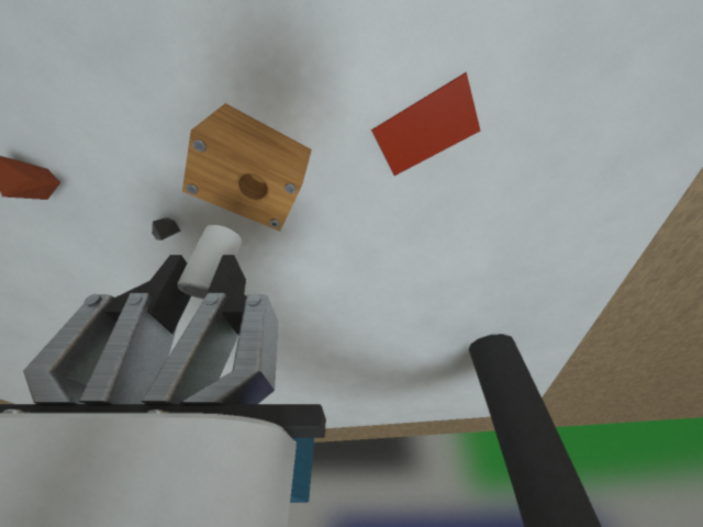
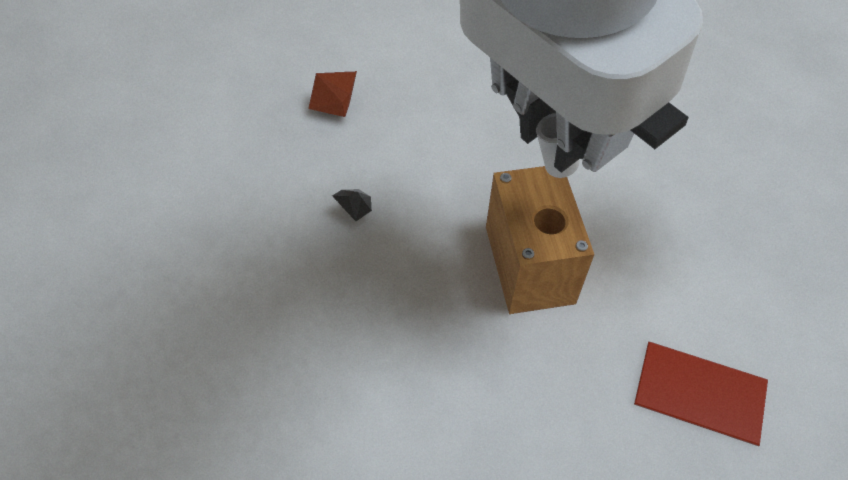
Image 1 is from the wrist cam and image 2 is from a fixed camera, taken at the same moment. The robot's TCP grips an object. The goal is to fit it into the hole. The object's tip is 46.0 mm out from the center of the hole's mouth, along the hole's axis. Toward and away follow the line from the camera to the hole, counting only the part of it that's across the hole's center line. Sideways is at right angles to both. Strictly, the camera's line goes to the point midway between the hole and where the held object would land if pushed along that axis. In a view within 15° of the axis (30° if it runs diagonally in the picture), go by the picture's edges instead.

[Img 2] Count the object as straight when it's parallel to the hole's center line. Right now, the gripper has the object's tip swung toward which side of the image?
Right
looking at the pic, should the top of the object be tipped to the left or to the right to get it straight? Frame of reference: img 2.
right
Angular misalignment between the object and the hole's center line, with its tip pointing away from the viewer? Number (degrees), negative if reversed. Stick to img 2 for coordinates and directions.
9
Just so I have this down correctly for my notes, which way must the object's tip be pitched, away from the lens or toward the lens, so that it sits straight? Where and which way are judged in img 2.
Toward
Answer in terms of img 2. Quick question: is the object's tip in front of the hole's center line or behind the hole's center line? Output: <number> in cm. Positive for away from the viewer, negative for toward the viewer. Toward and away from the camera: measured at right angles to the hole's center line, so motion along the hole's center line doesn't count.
0.08
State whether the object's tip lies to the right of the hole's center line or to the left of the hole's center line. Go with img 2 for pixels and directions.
left
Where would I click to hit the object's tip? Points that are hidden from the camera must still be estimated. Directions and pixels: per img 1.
[223, 236]
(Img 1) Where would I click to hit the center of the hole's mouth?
[252, 188]
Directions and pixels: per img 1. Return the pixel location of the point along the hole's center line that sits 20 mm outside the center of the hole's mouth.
[242, 206]
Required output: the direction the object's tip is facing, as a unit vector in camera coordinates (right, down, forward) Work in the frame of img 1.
[0.12, -0.85, 0.51]
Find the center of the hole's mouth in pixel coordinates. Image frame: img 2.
[550, 219]
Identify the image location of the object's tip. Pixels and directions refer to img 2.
[562, 163]
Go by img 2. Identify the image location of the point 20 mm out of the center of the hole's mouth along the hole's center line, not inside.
[556, 197]
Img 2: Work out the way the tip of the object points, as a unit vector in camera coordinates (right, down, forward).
[0.27, 0.47, 0.84]
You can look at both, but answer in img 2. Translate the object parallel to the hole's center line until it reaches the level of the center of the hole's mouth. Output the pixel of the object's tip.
[547, 218]
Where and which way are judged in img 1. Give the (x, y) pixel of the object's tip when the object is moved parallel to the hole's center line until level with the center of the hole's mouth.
[249, 188]
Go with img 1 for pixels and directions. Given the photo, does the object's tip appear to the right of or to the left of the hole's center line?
left
